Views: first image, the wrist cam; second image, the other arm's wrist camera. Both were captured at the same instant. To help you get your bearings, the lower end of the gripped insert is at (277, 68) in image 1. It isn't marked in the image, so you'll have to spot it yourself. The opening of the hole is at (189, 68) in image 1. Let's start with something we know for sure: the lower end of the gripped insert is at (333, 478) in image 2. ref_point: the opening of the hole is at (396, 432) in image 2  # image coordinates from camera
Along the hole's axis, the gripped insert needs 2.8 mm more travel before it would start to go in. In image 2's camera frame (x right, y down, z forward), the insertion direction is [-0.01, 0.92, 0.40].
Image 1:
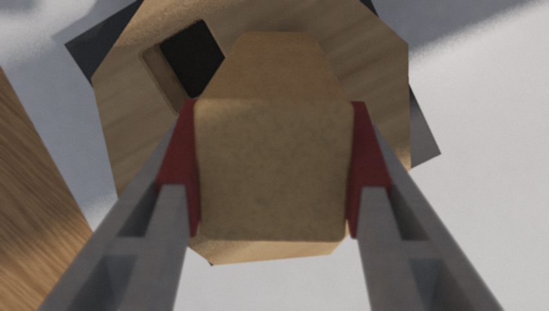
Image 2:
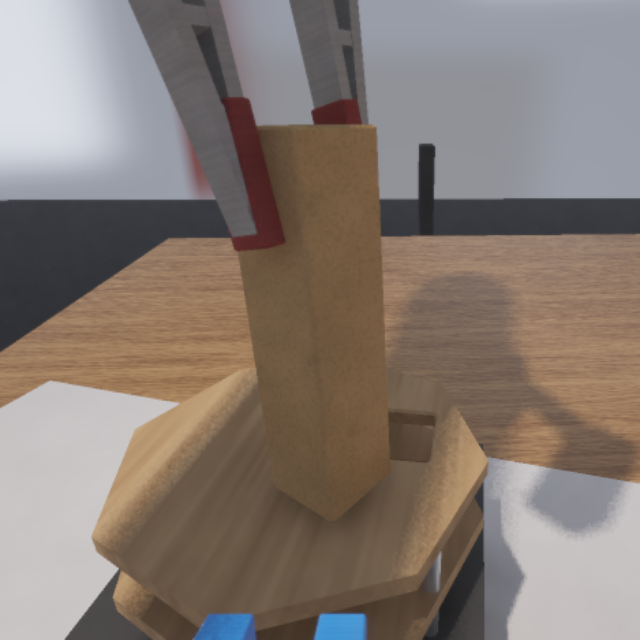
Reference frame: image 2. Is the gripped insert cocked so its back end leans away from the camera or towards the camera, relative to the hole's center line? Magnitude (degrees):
2° away
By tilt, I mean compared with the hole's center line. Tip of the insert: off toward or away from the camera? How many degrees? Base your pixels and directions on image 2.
Toward, 2°
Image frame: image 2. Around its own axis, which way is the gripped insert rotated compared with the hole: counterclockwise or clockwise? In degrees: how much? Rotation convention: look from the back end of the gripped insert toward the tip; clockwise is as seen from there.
29° clockwise
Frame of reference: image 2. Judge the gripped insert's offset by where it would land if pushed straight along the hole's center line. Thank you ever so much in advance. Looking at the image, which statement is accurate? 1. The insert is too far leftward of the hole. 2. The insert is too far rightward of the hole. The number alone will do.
1
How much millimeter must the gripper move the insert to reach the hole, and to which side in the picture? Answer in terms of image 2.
21.7 mm to the right
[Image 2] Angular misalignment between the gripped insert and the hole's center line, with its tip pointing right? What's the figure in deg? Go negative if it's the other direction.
1
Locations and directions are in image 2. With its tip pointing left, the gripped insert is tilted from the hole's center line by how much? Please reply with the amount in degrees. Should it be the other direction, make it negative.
-1
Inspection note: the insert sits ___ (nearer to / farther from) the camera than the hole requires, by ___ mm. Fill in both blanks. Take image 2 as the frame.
Nearer to, 24.3 mm
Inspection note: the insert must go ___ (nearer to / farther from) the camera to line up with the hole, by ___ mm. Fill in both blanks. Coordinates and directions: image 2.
Farther from, 24.3 mm
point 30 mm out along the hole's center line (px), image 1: (173, 82)
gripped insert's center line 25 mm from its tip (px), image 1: (276, 82)
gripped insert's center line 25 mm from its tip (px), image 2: (326, 410)
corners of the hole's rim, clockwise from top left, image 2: (367, 408), (436, 413), (429, 461), (350, 453)
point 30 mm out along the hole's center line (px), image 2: (396, 360)
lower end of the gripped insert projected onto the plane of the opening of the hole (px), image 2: (333, 485)
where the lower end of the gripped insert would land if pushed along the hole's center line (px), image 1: (277, 67)
